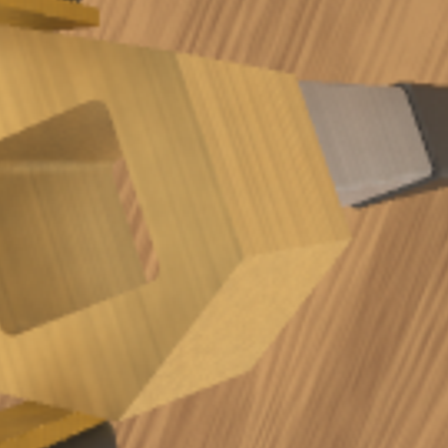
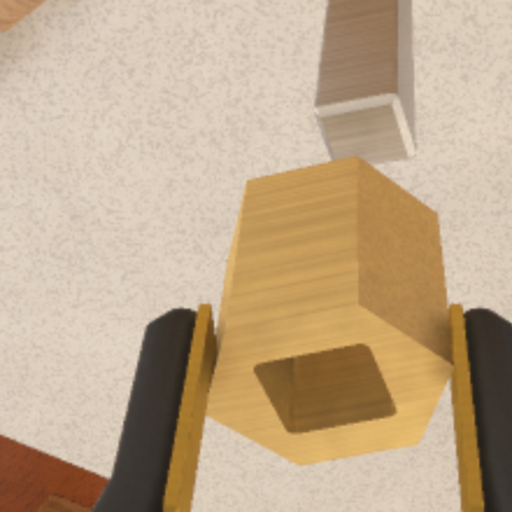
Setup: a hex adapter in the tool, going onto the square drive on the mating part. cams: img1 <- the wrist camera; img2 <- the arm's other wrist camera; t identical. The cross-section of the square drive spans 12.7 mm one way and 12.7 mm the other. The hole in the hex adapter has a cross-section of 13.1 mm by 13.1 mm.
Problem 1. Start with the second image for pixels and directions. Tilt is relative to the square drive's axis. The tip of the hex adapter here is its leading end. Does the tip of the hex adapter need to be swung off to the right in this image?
Yes.

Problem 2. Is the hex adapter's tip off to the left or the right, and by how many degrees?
The left, 2°

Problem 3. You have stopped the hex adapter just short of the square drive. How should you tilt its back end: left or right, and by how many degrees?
Left, 2°

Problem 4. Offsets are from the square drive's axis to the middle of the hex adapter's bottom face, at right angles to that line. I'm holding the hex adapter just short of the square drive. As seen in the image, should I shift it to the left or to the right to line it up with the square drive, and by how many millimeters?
To the right, 4 mm

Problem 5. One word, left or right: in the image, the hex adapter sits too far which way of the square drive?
left

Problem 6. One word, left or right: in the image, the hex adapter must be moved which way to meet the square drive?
right

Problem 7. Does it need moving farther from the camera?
No.
